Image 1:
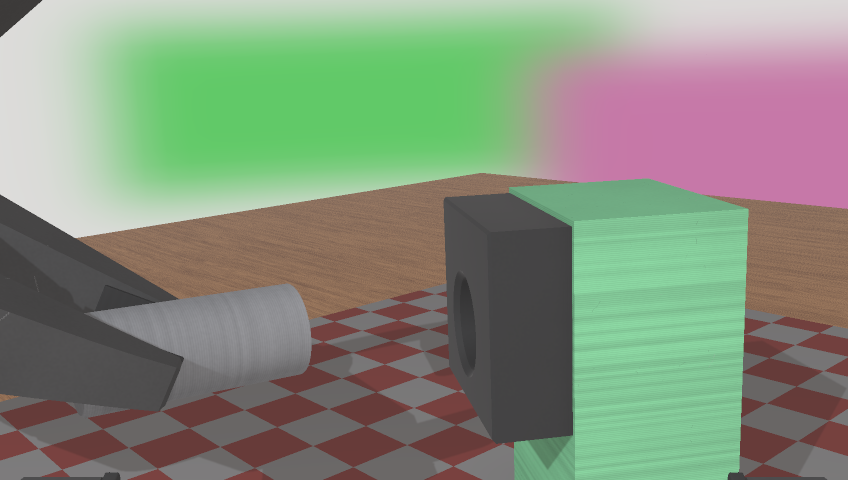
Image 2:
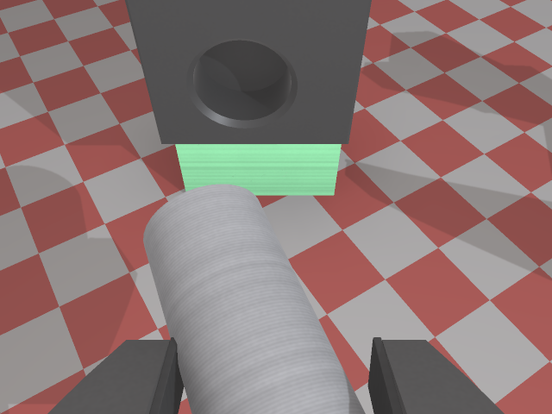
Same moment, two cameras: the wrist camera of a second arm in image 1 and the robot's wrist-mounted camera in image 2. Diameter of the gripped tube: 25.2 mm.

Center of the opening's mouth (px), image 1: (464, 323)
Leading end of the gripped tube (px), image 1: (292, 328)
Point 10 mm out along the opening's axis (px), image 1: (428, 326)
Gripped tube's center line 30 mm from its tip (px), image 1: (184, 347)
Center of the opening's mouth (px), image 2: (242, 87)
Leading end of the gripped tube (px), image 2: (204, 228)
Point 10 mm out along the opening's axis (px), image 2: (240, 112)
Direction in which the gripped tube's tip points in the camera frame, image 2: [-0.37, -0.71, 0.59]
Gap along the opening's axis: 47 mm
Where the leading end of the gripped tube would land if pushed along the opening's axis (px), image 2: (220, 83)
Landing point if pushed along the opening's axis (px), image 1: (459, 314)
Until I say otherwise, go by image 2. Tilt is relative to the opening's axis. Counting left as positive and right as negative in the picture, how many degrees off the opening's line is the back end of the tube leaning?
-21°
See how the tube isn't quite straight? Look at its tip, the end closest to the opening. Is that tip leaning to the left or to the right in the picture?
Left
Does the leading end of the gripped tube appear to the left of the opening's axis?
Yes
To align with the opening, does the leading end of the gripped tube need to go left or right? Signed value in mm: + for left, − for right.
-6
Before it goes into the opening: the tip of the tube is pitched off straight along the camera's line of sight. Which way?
Away from the lens
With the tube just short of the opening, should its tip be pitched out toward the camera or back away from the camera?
Out toward the camera
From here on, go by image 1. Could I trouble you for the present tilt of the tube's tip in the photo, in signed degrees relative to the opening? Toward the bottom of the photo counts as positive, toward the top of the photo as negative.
-5°
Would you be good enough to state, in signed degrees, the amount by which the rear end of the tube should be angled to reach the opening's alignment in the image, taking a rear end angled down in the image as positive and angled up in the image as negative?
-5°
